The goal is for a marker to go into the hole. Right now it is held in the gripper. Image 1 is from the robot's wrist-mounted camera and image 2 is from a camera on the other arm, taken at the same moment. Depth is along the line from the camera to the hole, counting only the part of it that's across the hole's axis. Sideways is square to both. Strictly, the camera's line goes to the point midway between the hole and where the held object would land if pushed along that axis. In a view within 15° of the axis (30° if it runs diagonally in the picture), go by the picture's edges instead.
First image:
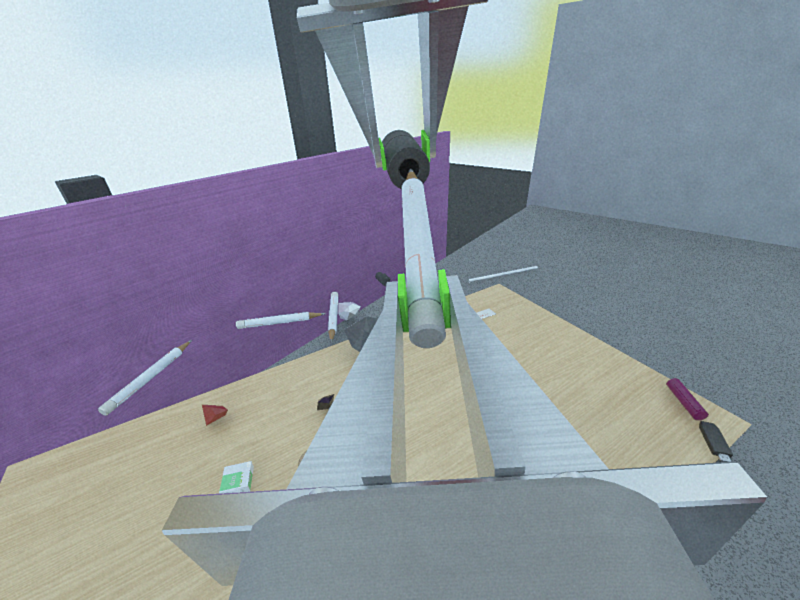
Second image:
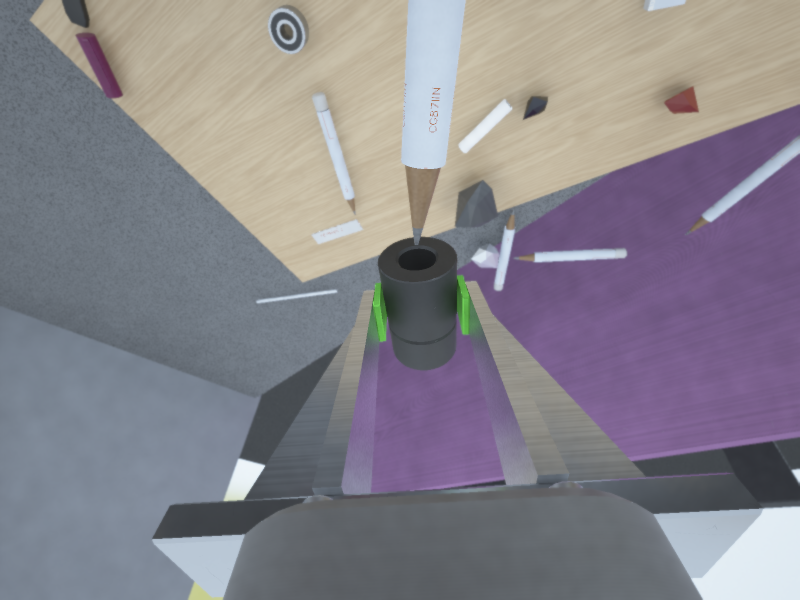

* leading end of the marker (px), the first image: [410, 170]
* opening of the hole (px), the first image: [409, 169]
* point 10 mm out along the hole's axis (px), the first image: [412, 175]
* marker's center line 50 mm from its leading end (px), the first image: [415, 211]
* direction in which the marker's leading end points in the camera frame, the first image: [-0.02, -0.69, 0.73]
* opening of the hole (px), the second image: [416, 257]
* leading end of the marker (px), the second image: [416, 244]
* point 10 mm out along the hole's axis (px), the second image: [414, 231]
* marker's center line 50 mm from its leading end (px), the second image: [432, 46]
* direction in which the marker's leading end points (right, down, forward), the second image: [-0.04, 0.78, 0.62]
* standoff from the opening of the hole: 6.4 mm
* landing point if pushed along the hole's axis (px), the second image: [417, 260]
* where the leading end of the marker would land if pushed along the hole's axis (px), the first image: [408, 166]

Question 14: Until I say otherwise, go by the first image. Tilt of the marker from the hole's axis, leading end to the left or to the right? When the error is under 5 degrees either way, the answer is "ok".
right

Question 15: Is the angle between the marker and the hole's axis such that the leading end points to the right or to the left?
right

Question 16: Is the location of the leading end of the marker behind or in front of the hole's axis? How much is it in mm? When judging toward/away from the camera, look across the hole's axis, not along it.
in front, 1.8 mm
